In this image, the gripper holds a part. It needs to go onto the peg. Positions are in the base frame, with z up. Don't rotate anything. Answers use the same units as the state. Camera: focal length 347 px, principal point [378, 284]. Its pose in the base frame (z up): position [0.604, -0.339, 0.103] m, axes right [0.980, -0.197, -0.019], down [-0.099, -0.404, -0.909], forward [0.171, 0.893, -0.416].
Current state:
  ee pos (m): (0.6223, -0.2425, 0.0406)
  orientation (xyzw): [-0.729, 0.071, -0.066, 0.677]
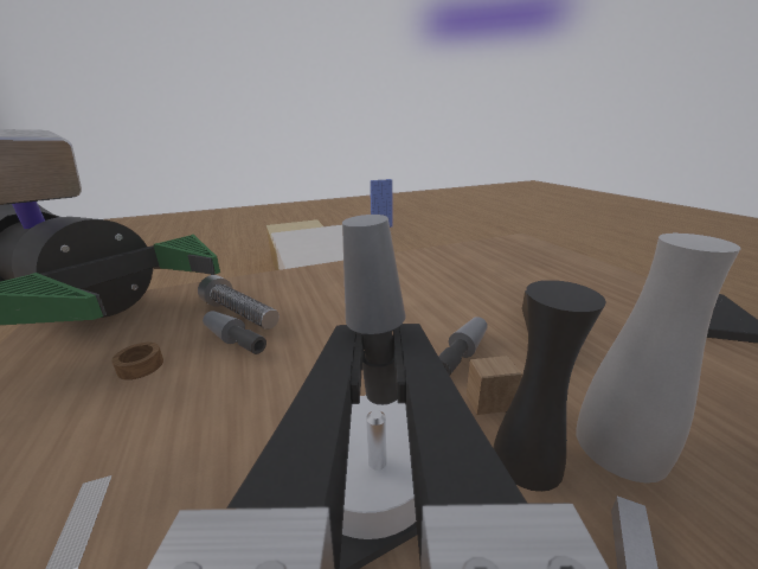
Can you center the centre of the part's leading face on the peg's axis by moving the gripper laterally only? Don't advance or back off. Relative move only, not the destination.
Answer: (-0.0026, 0.0013, 0.0000)

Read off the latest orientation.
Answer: [-0.729, 0.071, -0.066, 0.677]

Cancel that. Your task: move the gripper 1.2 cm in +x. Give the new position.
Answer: (0.6343, -0.2425, 0.0406)
